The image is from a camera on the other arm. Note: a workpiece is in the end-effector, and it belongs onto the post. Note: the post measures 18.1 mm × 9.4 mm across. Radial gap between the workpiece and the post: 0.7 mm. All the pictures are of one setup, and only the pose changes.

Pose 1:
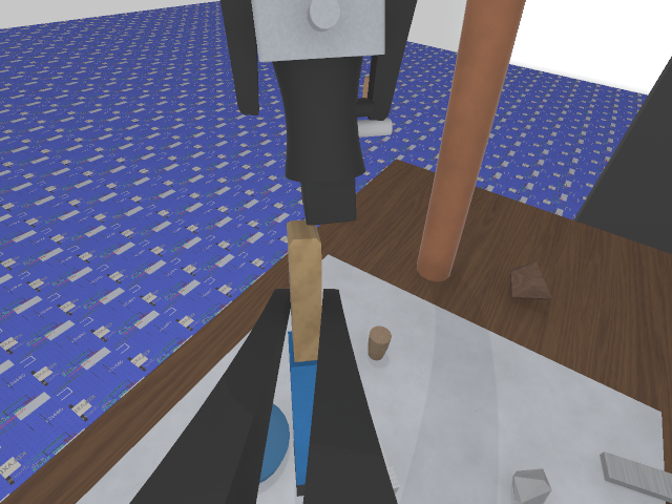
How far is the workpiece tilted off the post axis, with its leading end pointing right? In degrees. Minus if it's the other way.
4
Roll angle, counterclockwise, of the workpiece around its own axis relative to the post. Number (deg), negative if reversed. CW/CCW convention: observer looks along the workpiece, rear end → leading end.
-1
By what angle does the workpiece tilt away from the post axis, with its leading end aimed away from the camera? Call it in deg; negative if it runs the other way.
0
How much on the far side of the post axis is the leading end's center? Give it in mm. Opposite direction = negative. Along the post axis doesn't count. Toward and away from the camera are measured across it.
11
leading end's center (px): (327, 210)

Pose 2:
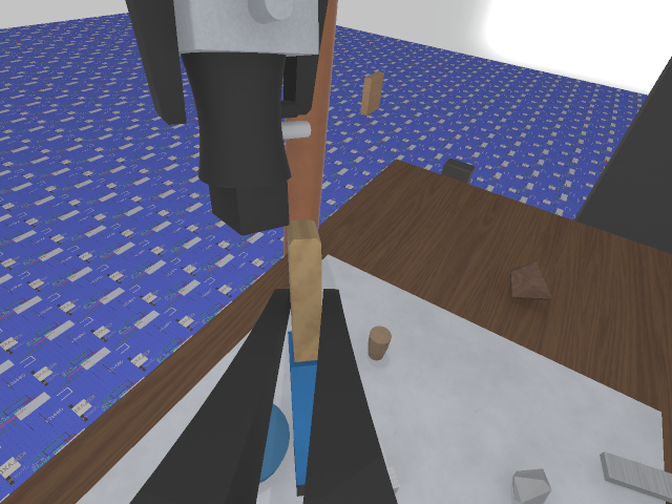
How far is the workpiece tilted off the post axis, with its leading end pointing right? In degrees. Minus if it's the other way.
0
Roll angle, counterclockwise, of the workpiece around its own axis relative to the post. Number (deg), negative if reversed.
26
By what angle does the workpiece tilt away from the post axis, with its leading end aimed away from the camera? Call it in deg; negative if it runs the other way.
-1
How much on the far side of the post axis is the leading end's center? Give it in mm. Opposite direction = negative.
4
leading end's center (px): (249, 218)

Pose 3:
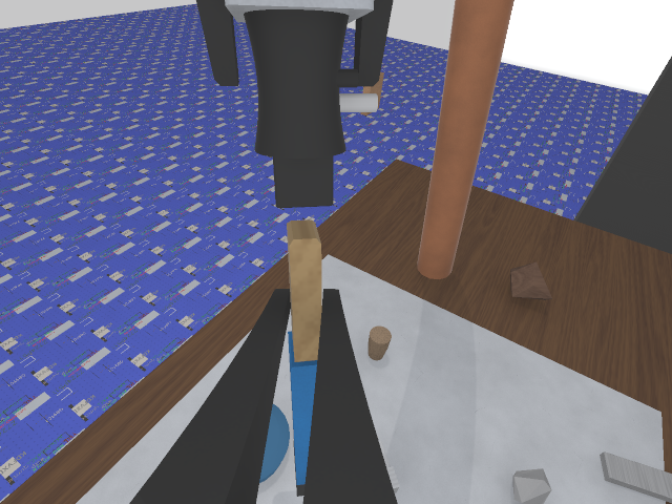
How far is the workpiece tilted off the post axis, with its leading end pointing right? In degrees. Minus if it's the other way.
0
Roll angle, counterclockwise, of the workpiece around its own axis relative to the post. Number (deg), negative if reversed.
0
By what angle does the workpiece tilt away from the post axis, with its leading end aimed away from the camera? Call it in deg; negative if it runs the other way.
0
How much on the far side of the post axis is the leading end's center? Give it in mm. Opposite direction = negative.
0
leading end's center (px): (301, 194)

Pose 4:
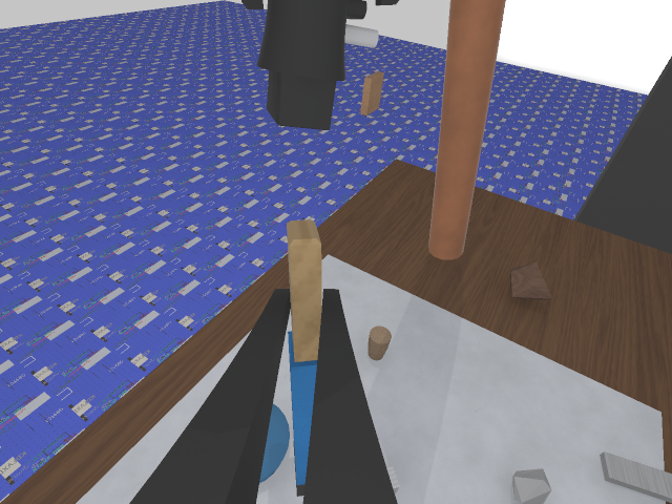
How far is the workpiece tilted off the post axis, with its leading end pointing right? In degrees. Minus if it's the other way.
-8
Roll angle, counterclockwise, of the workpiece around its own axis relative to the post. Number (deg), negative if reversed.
8
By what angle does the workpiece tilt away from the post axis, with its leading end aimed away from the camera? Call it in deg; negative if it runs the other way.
3
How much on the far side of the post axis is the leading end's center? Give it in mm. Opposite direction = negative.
16
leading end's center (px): (296, 119)

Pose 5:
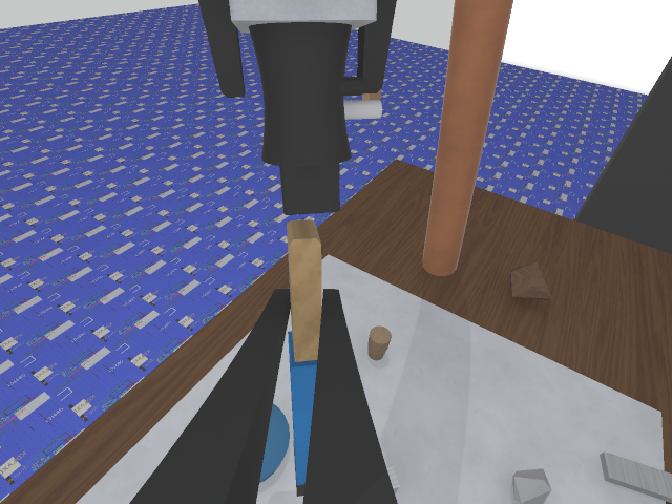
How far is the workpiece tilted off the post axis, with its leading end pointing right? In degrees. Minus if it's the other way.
1
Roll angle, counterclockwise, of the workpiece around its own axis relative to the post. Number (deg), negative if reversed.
0
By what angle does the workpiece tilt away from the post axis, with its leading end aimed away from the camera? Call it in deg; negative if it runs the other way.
0
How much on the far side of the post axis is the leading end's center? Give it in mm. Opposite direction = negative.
1
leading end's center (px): (308, 200)

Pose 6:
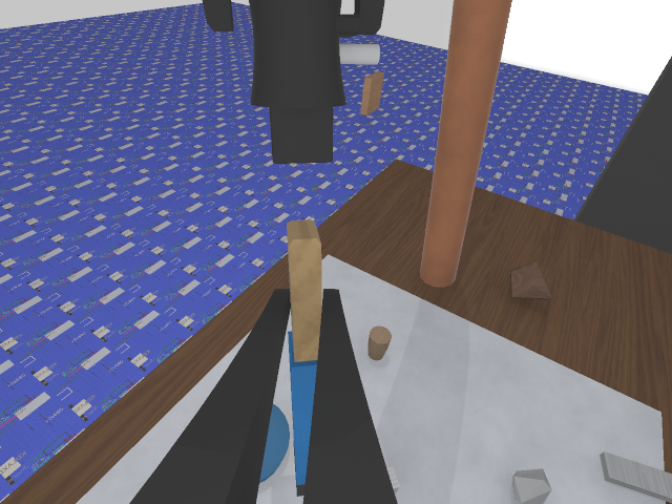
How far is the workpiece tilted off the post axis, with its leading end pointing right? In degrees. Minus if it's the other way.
0
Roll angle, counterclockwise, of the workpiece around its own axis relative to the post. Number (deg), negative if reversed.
0
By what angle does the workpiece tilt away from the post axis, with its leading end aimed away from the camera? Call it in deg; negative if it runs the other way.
0
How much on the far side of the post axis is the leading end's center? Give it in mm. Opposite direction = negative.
0
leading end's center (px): (300, 153)

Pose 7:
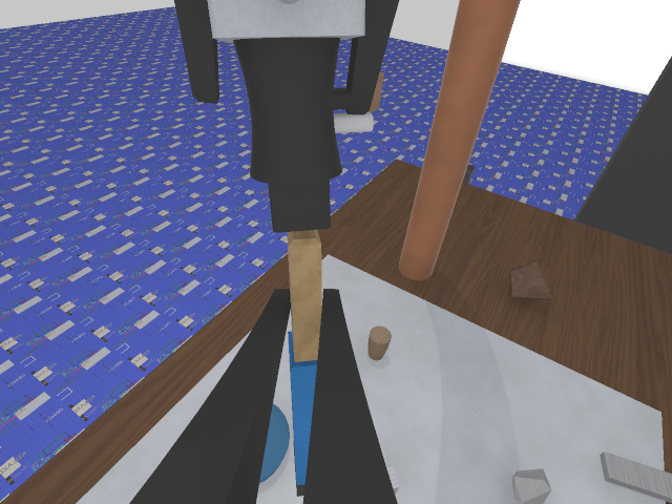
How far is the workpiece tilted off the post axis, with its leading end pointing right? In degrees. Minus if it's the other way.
2
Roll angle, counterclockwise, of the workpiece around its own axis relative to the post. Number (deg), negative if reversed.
0
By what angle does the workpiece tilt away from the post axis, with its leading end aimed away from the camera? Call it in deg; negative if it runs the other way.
1
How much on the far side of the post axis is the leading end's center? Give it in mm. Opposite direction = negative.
-4
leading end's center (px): (299, 214)

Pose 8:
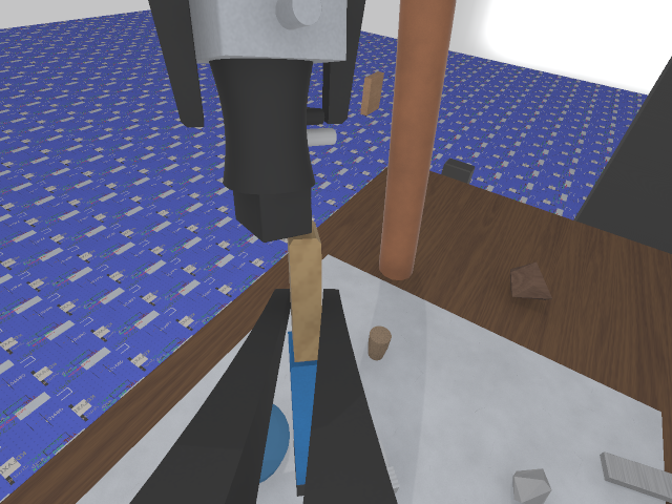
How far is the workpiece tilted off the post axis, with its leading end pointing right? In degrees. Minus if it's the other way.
0
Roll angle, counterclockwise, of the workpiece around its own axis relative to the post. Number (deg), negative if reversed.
22
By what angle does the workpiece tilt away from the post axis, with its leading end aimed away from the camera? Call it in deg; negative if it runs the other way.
-3
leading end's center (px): (272, 225)
